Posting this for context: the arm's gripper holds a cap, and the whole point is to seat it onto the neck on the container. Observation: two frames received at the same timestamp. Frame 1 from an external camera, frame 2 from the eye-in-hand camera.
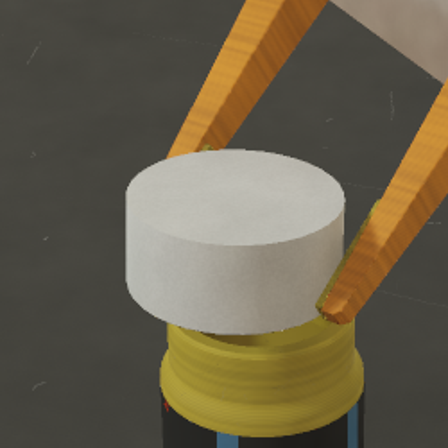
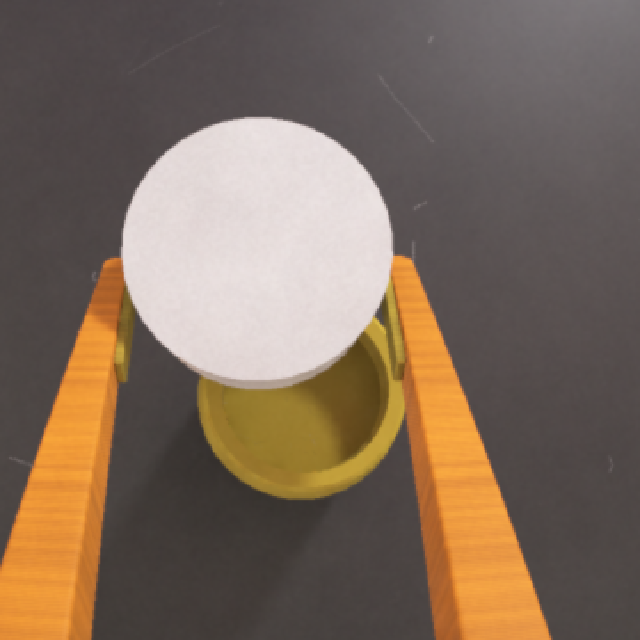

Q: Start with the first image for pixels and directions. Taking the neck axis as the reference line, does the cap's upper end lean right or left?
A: Right
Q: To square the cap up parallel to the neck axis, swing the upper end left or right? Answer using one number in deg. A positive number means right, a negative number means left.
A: -2
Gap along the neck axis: 22.8 mm
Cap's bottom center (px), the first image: [233, 280]
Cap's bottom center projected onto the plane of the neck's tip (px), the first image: [235, 358]
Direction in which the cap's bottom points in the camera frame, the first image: [0.00, 0.94, 0.34]
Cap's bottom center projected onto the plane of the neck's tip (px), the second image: [258, 291]
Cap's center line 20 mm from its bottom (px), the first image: [234, 208]
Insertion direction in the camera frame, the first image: [0.04, 0.94, 0.34]
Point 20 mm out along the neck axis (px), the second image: [311, 380]
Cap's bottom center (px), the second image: [259, 270]
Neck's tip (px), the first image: [260, 306]
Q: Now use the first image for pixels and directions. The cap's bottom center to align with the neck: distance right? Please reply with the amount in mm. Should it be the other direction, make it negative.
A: 6.8
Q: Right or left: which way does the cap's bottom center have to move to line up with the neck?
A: Right
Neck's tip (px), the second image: [305, 389]
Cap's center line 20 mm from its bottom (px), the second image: [257, 248]
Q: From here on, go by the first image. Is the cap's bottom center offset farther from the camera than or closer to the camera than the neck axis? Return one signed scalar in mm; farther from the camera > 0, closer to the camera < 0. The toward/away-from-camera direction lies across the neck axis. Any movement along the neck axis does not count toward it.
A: -26.5
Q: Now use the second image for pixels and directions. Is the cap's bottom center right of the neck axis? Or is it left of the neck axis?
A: Left
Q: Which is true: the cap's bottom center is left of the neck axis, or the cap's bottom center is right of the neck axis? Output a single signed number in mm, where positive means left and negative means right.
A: 11.8
